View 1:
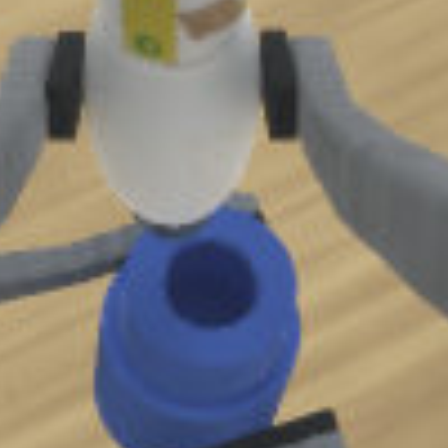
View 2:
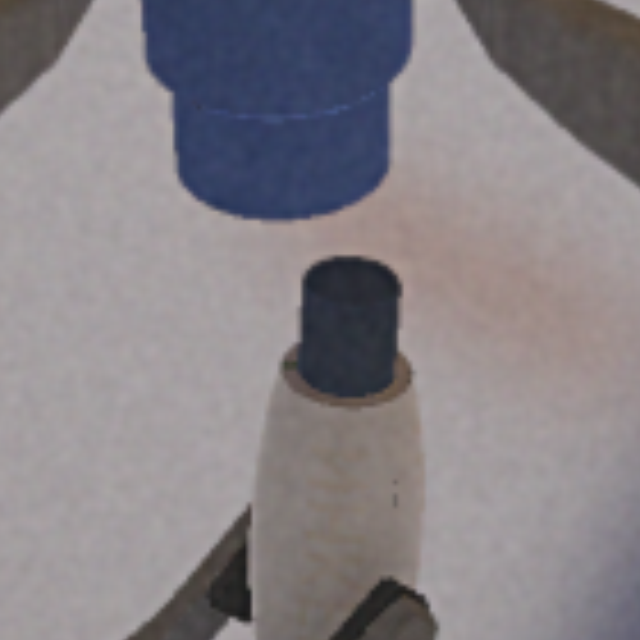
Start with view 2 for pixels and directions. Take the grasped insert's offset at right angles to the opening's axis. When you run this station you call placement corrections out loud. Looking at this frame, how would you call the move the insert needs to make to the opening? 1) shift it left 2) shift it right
1
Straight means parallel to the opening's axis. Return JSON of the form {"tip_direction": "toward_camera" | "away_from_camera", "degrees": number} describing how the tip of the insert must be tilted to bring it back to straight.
{"tip_direction": "toward_camera", "degrees": 6}
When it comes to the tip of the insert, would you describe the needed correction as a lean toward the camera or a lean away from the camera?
Toward
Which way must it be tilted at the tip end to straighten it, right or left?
left
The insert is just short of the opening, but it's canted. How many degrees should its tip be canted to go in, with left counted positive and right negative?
+4°
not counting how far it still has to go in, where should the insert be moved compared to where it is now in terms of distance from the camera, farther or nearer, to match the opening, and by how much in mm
farther, 2.5 mm
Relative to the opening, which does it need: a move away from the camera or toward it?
away
